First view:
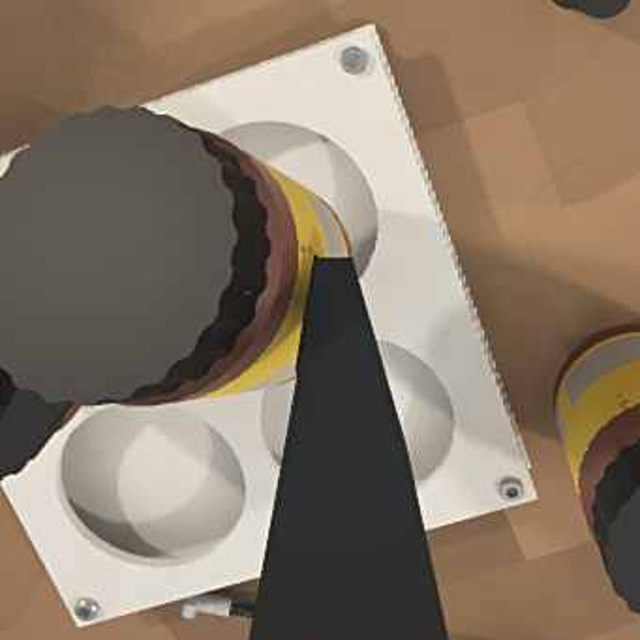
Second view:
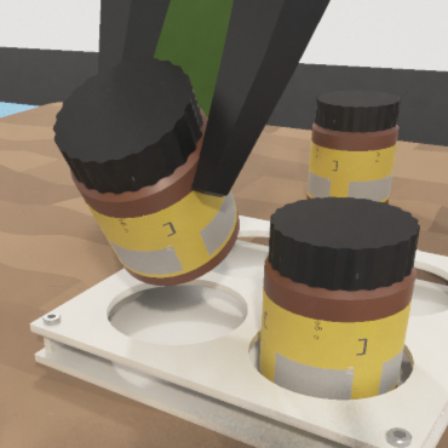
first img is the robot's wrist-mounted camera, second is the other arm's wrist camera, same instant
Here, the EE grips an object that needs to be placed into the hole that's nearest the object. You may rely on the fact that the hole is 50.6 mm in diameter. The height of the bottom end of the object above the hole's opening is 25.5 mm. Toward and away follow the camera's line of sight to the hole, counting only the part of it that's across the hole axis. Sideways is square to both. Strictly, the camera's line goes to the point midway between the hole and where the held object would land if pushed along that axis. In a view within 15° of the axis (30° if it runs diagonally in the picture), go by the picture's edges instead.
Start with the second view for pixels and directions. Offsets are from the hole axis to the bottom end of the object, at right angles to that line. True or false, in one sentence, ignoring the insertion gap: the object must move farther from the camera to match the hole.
False, it must not move farther from the camera.
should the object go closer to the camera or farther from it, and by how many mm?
closer to the camera, 3 mm
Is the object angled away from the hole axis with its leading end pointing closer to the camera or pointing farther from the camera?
Farther
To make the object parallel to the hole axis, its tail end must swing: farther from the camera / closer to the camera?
Farther
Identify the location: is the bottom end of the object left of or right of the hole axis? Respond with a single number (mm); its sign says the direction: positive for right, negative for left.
+1
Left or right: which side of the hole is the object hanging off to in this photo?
right
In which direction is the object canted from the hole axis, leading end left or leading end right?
Right
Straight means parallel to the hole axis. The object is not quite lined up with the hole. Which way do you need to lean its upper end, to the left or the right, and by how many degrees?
To the right, 16°
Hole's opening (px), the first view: (272, 223)
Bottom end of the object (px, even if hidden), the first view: (258, 280)
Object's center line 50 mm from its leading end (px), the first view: (122, 252)
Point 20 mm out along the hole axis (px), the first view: (254, 256)
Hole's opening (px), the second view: (177, 308)
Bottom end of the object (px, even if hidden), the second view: (179, 237)
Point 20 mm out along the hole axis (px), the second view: (175, 256)
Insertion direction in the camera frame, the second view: [0.04, 0.86, 0.52]
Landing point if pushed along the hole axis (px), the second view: (181, 304)
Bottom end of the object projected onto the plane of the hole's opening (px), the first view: (281, 236)
